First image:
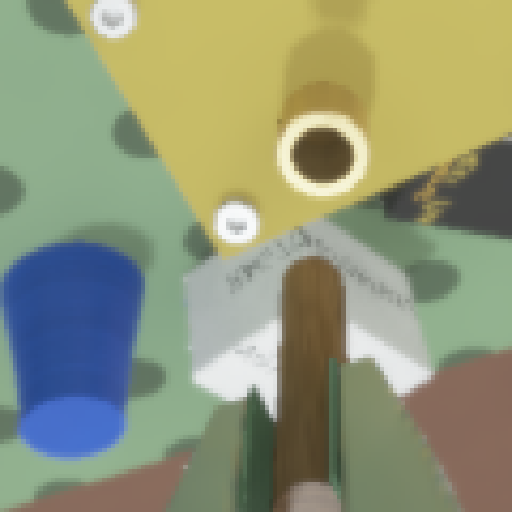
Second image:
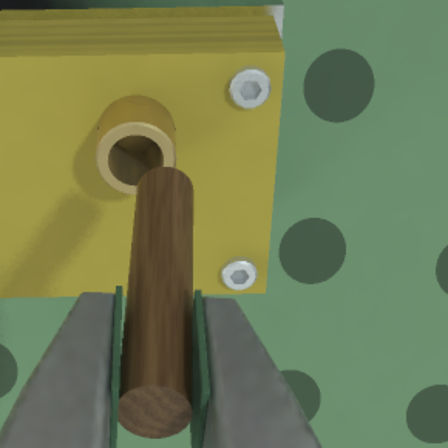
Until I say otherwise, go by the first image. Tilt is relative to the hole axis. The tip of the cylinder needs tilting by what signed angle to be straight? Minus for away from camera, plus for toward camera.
+3.3°
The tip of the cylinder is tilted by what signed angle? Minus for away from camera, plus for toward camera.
-3.3°
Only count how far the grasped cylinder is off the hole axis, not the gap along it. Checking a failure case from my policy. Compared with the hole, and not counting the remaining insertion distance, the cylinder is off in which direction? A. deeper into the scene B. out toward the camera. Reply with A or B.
A
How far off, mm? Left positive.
0.9 mm
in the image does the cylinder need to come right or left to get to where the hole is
right
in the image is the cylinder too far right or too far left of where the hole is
too far left
